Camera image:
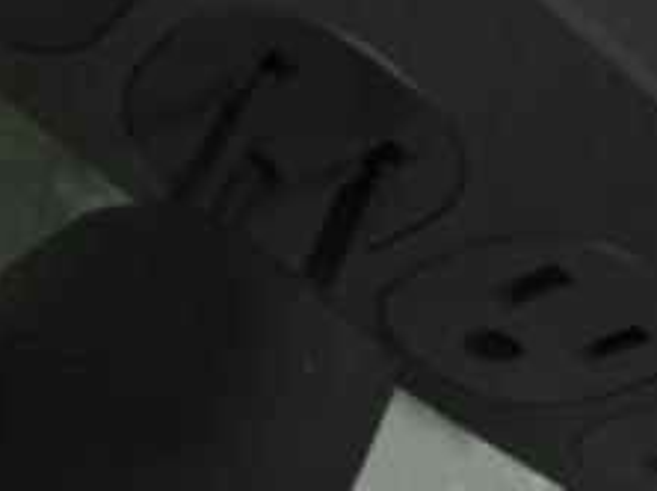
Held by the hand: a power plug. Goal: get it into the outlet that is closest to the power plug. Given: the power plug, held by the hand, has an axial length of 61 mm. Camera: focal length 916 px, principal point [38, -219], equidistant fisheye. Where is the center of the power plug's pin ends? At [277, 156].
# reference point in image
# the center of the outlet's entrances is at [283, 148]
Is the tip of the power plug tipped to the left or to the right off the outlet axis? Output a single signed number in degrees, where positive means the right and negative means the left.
0
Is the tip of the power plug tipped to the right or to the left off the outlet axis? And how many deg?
0 degrees
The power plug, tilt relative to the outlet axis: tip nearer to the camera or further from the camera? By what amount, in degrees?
0 degrees
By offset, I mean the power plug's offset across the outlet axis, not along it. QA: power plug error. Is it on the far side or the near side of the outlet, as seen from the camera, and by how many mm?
Near side, 1.5 mm
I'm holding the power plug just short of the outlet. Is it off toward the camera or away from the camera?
It's off toward the camera.
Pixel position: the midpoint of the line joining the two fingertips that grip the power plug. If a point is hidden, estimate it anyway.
[44, 476]
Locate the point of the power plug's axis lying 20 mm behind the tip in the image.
[173, 346]
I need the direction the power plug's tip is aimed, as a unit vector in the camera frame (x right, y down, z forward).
[0.53, -0.45, 0.72]
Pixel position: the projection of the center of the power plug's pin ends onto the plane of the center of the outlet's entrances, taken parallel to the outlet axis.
[287, 138]
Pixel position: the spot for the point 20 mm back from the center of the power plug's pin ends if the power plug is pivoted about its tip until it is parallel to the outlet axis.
[172, 345]
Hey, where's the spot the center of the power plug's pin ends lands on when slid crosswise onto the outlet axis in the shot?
[273, 166]
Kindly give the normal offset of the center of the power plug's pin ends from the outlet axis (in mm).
1.5 mm
